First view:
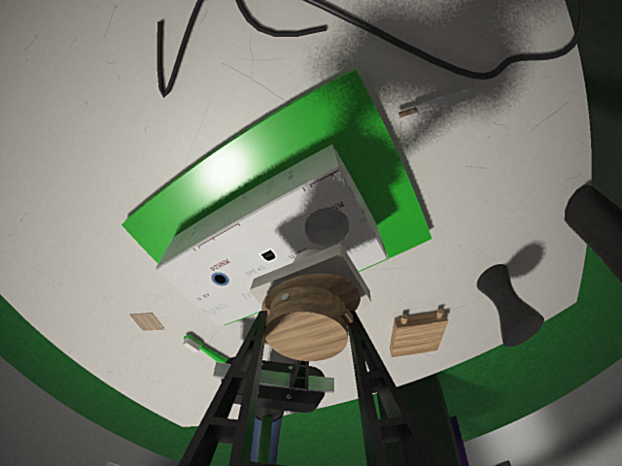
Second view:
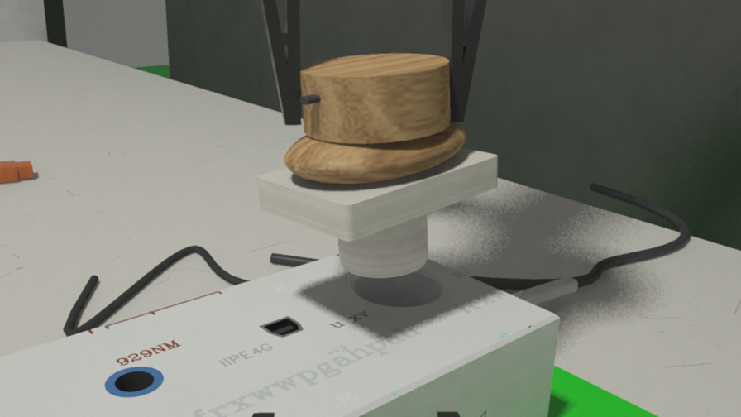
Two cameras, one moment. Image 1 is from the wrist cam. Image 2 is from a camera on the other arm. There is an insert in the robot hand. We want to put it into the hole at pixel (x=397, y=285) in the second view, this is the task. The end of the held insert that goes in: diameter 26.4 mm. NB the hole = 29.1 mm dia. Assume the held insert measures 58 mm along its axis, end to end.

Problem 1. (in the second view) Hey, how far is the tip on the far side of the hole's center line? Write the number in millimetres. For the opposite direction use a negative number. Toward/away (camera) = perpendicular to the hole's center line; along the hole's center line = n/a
-18.8

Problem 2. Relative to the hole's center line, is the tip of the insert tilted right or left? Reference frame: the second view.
Right

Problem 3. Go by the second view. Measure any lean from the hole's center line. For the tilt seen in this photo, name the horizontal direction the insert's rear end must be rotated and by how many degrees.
Right, 5°
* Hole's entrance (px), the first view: (327,227)
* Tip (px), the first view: (313,265)
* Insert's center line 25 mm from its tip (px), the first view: (310,292)
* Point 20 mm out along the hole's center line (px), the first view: (329,246)
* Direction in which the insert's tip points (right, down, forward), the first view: [0.07, -0.54, 0.84]
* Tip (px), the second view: (384,260)
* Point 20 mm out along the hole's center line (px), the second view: (400,228)
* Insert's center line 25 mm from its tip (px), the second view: (379,179)
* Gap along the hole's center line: 16.8 mm
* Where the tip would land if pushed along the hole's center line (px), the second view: (382,311)
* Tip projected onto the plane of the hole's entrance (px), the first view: (313,249)
